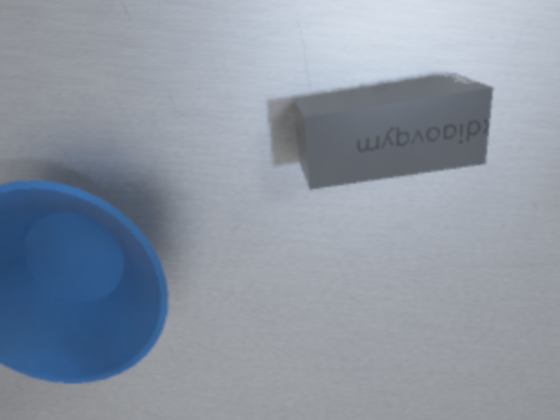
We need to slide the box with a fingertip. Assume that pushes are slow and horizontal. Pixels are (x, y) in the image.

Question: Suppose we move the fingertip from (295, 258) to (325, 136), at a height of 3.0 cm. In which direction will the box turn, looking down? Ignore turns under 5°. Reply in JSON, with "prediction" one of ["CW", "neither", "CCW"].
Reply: {"prediction": "CW"}
